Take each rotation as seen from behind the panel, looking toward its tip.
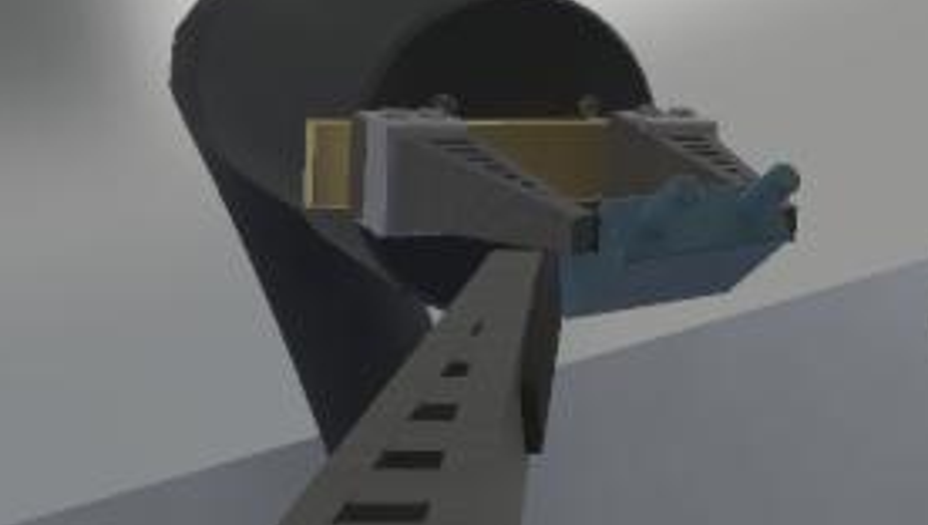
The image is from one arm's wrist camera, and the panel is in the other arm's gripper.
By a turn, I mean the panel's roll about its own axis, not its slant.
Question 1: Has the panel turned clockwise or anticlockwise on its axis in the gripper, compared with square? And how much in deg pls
clockwise, 5 degrees
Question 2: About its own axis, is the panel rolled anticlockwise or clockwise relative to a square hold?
clockwise
